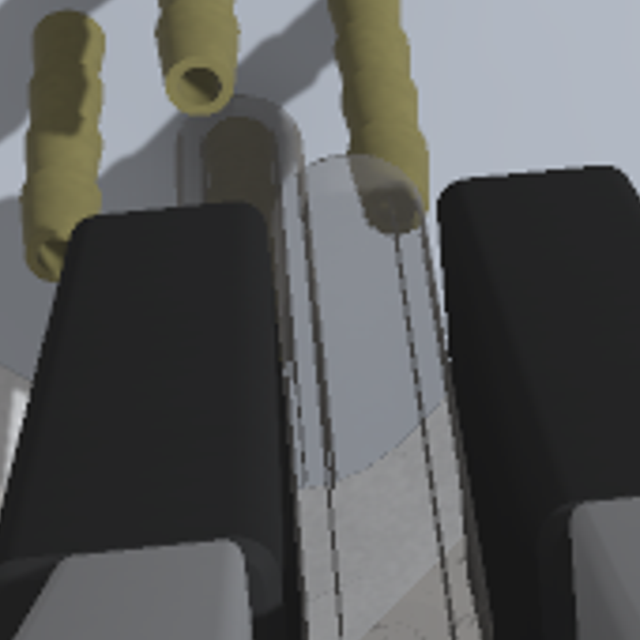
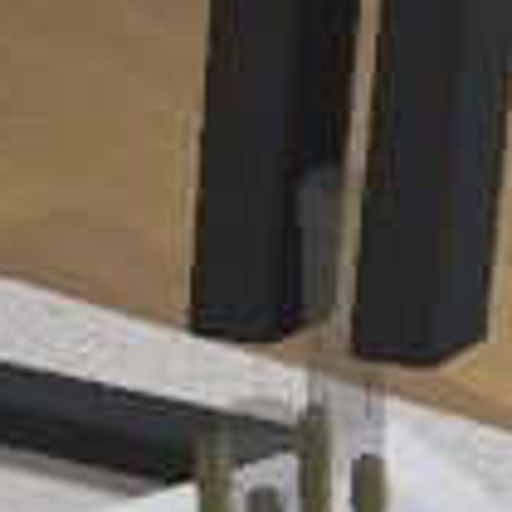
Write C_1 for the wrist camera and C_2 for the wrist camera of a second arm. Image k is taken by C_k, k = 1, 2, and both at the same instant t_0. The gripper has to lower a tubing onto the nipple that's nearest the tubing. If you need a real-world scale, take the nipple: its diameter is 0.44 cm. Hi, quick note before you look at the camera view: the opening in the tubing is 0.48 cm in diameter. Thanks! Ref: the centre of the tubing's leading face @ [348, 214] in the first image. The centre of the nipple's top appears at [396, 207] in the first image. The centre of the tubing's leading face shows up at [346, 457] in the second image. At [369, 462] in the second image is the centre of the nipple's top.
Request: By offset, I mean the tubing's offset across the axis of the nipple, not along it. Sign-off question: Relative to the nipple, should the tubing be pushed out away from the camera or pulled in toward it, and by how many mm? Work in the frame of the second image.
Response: In toward the camera, 0.8 mm
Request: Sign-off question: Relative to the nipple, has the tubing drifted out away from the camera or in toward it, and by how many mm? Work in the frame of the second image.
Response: Out away from the camera, 0.8 mm
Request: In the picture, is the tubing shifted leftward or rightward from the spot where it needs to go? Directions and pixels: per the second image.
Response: It's shifted leftward.
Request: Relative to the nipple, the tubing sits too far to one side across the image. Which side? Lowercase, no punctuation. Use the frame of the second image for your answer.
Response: left
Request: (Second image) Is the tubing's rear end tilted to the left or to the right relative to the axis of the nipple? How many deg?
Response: left, 0.2 deg
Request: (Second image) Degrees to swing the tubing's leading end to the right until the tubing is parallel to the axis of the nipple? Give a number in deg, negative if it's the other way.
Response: -0.2
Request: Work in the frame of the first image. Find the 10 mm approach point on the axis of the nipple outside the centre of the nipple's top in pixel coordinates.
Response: [413, 321]
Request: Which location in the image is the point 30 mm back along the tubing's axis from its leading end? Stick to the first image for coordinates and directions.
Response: [395, 611]
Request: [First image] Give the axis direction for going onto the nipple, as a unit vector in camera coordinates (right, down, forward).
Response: [-0.09, -0.58, 0.81]
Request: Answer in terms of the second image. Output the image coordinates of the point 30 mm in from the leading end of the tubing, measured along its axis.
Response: [340, 198]
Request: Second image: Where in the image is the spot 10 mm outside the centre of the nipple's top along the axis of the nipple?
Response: [367, 380]
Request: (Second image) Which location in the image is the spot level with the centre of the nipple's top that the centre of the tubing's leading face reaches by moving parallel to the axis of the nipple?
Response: [346, 458]
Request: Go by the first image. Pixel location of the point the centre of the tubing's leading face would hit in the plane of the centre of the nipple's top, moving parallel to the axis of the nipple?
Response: [348, 213]
